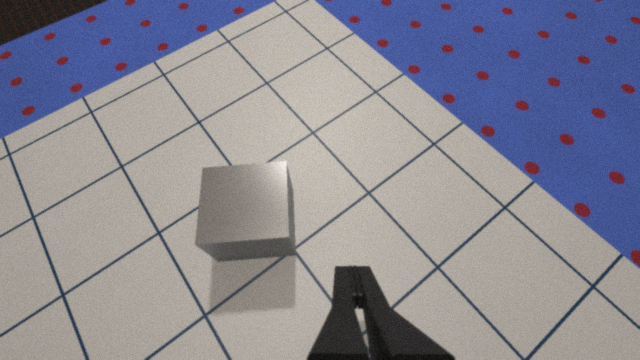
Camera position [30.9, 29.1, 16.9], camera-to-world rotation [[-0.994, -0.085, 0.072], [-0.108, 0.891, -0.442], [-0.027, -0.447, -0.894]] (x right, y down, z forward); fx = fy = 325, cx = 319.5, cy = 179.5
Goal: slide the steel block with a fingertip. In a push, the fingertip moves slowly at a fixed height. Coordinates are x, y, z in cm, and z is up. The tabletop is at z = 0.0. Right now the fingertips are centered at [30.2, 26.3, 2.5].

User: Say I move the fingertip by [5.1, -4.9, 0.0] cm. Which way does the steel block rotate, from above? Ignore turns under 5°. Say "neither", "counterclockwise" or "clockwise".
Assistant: counterclockwise
